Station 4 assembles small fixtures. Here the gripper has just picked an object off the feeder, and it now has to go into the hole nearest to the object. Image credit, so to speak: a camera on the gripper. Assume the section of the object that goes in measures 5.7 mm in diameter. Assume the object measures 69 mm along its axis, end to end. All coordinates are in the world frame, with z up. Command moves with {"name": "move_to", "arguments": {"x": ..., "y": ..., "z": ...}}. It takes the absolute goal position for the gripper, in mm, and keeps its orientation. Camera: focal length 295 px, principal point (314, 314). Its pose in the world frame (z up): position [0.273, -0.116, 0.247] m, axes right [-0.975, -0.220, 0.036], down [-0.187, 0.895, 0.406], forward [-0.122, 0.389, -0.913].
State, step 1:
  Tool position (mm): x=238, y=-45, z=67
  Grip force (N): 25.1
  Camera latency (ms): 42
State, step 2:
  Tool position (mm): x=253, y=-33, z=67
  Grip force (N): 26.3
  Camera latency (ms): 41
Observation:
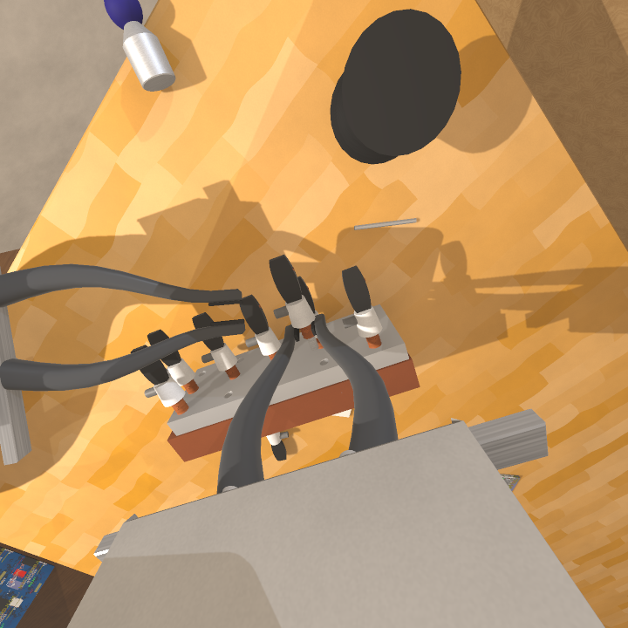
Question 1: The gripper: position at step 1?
x=238, y=-45, z=67
